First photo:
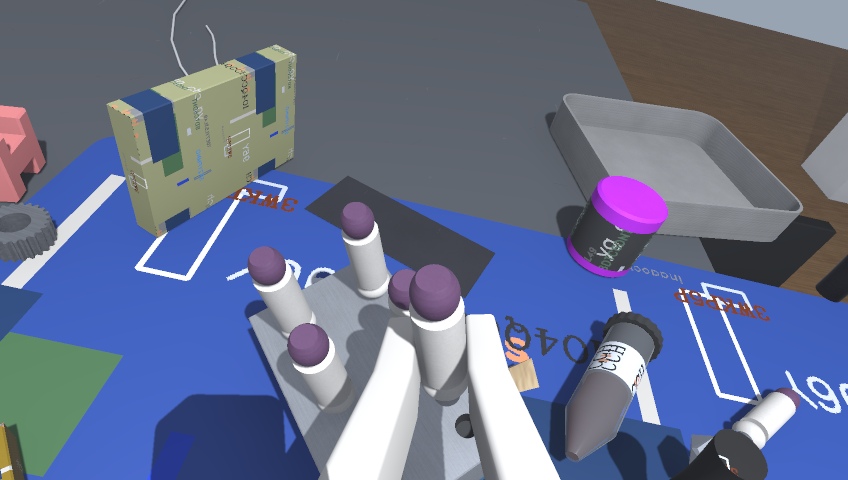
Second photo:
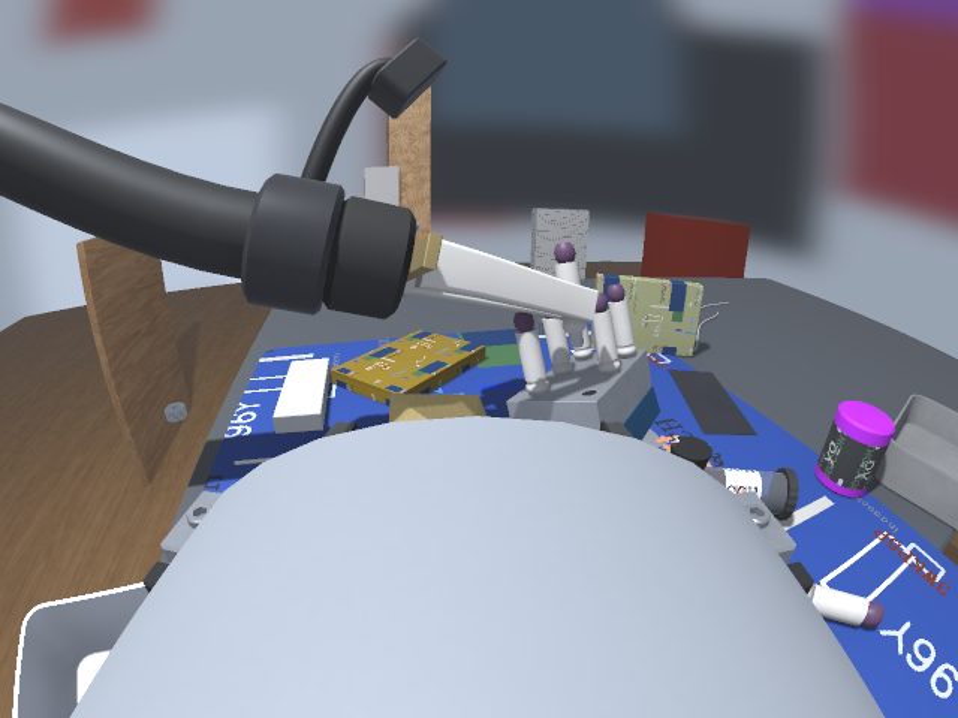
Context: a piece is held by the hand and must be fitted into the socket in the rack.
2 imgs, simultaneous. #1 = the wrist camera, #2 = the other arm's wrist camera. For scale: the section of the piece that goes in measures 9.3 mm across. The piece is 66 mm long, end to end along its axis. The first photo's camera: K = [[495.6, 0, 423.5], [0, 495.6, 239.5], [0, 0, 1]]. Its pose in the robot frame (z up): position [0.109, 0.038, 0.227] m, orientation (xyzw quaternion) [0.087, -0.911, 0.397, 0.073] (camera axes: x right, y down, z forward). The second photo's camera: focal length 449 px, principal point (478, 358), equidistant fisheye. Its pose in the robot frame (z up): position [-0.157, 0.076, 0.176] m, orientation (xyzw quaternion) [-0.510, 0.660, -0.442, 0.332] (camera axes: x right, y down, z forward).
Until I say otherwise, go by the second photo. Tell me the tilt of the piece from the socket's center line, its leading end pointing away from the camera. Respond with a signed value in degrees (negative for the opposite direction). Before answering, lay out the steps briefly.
If it were straight, the piece would be seen about 77° from end-on
It's seen about 81° from end-on
Its rear end leans 81 - 77 = 4° farther from the camera, so its leading end points closer to the camera
=> -4
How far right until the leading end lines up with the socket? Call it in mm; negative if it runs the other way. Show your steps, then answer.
Leading end at (577, 347), socket at (589, 393)
Gap along the axis ≈ 29.5 mm
Pushed straight in, it lands at (585, 390)
Its miss has a component of 4.0 px left
Scale that way ≈ 1.54 px/mm
Offset = 4.0 / 1.54 = 2.6 mm
=> 2.6
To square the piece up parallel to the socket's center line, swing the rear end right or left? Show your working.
Leading end at (577, 347)
50 mm back along its center line: (567, 268)
If it were straight, that would be at (561, 269)
The difference has a component of 5.7 px right
At about 1.6 px/mm, that's 5.7 / 1.6 = 3.6 mm
Its rear end leans asin(3.6 / 50) = 4° that way, so its leading end points left
=> left
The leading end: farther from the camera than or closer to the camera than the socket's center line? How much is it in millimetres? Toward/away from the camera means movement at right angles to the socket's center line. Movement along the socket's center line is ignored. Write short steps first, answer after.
The second photo: leading end at (577, 347), socket at (589, 393)
The first photo: leading end at (447, 396), socket at (467, 425)
Let g be the gap along the axis, d the offset away from the second photo's camera, and s the offset to the right in the second photo
s ≈ -2.6 mm
In the second photo it looks 30.1 mm out along the axis: 0.94 g + 0.33 d = 30.1
In the first photo it looks -7.3 mm across the axis (right is positive): -0.91 d + 0.42 s = -7.3
Solving: g = 29.6 mm, d = 6.8 mm
=> 6.8 mm farther
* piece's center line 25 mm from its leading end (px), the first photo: (442, 360)
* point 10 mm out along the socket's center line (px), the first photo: (467, 417)
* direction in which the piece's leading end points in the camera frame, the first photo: [0.09, 0.68, 0.73]
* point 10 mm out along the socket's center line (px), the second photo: (587, 378)
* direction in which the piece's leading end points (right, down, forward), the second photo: [0.15, 0.98, 0.15]
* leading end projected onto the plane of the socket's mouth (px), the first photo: (448, 422)
